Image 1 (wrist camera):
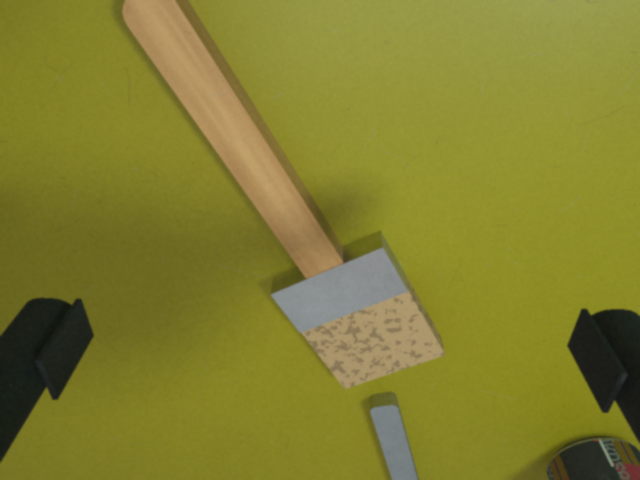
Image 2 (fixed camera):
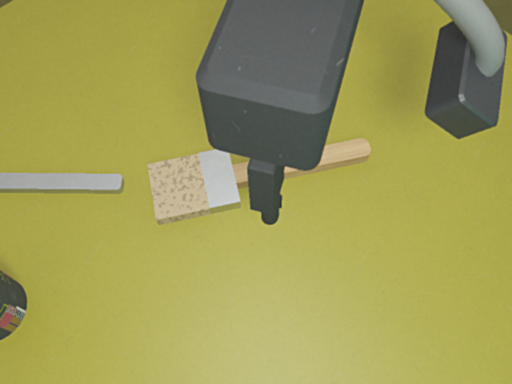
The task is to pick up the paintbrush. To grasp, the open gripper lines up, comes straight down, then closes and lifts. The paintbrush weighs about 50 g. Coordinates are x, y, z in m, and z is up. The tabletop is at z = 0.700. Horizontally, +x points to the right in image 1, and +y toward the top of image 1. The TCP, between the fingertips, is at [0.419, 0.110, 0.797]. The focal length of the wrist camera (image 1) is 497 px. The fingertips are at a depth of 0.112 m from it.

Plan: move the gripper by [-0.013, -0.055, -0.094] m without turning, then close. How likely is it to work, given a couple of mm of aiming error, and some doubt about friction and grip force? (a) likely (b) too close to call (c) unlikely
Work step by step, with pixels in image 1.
Open fingertips: [178, 264] and [424, 269]
Their height above the table: 0.003 m
Way in: clear.
The fingers overlap it by 0.010 m from their tips.
Width at the pads: 0.055 m
Once gripped, the pads press on it about 25° from head-on.
Weight: about 50 g
Center of mass: [322, 259], 0.010 m horizontally from the middle of where it's gripped
The pads can hold that.
Answer: a
